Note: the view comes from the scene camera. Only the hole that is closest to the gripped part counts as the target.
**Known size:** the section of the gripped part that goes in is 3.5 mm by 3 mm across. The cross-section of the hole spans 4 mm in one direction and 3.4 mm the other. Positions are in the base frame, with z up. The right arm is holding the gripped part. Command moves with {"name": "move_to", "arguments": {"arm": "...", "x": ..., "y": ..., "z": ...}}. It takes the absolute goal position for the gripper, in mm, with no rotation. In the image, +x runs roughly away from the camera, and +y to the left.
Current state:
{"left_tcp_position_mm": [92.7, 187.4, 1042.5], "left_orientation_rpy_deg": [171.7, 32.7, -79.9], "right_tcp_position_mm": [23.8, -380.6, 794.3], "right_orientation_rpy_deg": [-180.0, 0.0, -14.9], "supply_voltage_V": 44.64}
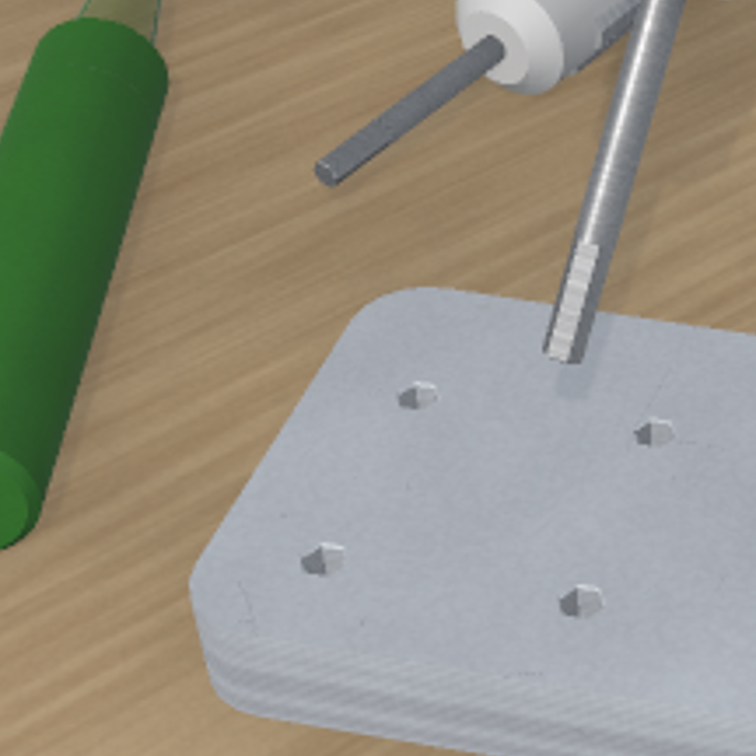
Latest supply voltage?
44.64 V
